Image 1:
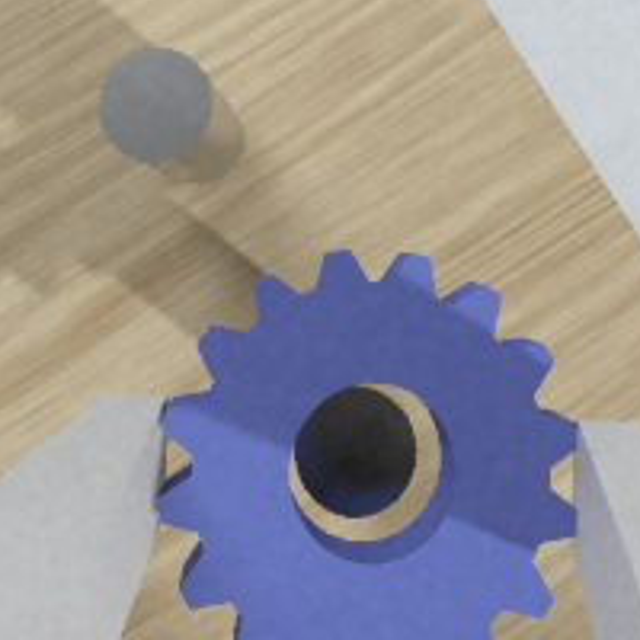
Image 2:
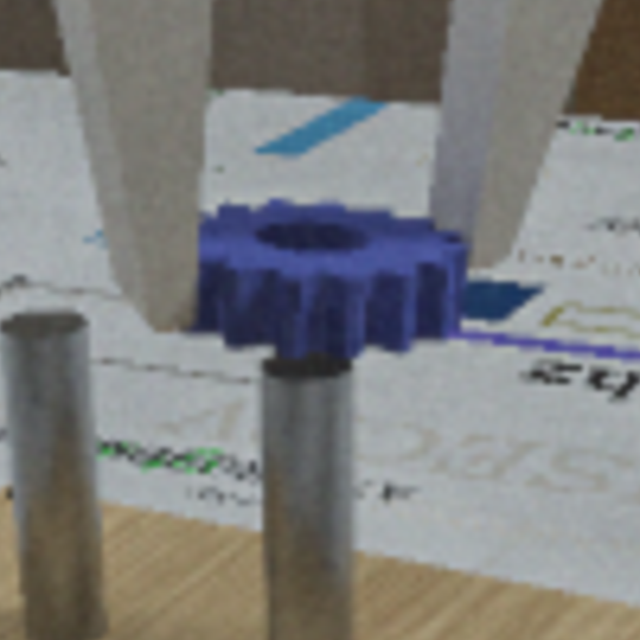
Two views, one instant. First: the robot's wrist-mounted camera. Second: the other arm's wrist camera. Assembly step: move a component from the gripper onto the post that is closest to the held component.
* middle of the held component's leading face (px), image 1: (363, 456)
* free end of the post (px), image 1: (355, 451)
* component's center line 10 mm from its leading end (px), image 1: (372, 471)
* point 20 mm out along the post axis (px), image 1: (356, 480)
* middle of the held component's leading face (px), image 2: (309, 313)
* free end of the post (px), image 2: (306, 364)
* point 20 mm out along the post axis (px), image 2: (304, 218)
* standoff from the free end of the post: 6.9 mm
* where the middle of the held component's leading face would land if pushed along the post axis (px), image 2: (310, 363)
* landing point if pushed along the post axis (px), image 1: (362, 447)
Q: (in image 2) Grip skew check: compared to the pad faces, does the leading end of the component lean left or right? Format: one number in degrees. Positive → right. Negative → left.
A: -5.7
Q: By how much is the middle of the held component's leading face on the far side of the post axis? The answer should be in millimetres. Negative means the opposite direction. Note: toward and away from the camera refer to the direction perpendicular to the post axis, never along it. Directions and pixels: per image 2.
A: 0.7
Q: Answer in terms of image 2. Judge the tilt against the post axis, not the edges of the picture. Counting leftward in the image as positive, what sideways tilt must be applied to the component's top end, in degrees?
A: 4.2°
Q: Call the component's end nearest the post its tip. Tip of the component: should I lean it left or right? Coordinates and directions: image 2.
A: Right.
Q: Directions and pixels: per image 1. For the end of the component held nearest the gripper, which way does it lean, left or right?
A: right
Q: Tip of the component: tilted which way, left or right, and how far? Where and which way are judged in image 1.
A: 4.5° to the left
